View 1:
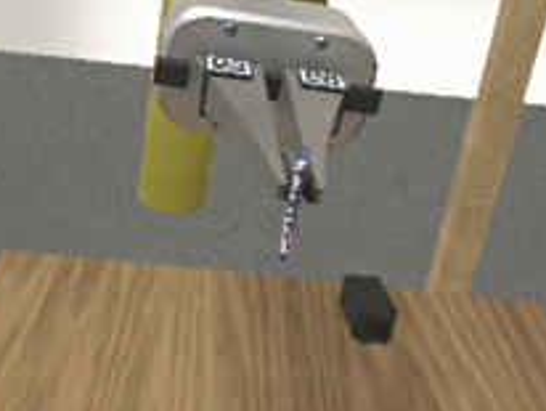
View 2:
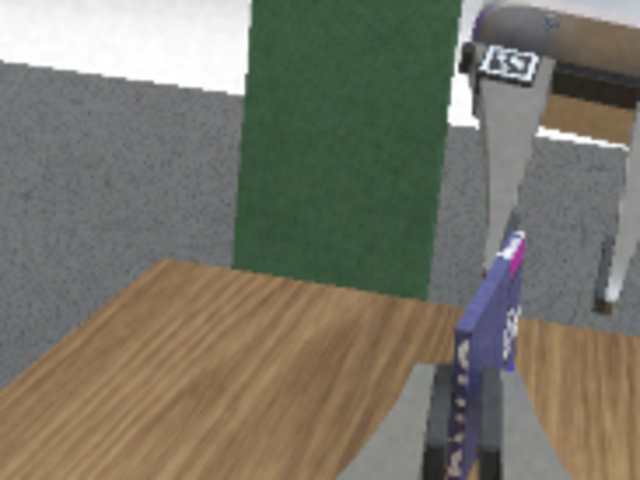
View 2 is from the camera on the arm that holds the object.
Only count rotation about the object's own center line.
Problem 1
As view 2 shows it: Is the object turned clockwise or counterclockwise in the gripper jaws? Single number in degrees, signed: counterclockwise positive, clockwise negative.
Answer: 0
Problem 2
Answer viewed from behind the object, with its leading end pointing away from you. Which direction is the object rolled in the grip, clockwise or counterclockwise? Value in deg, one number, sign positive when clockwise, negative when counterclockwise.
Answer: 0
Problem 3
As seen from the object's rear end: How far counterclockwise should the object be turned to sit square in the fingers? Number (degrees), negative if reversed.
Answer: 0
